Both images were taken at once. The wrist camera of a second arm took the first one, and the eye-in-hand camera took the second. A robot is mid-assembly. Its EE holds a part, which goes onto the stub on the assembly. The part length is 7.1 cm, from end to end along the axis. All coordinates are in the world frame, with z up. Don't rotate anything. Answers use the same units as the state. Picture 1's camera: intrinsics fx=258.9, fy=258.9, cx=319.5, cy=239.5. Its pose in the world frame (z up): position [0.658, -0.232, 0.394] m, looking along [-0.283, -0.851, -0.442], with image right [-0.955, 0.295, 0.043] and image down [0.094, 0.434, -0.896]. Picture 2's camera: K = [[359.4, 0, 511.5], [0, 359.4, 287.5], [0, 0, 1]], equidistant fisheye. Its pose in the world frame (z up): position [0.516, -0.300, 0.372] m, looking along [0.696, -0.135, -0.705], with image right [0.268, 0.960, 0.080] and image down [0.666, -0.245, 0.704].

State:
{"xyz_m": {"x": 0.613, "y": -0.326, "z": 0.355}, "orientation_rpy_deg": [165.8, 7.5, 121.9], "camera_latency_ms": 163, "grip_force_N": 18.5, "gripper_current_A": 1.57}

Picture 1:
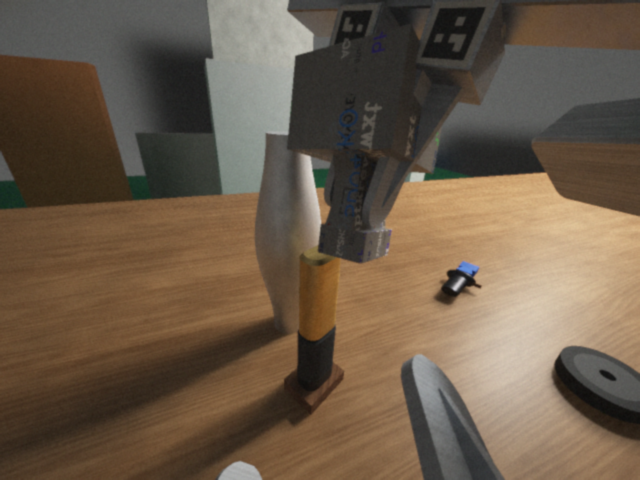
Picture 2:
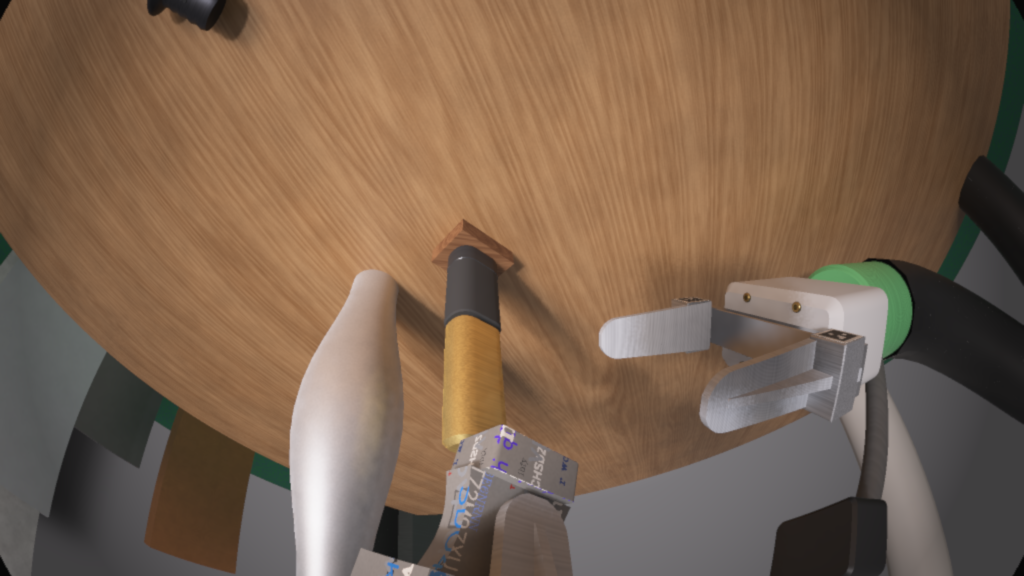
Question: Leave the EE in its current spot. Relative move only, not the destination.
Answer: {"x": 0.000, "y": 0.000, "z": 0.000}
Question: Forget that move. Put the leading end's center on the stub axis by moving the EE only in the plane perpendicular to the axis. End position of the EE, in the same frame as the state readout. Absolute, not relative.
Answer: {"x": 0.623, "y": -0.342, "z": 0.355}
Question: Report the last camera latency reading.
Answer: 163 ms
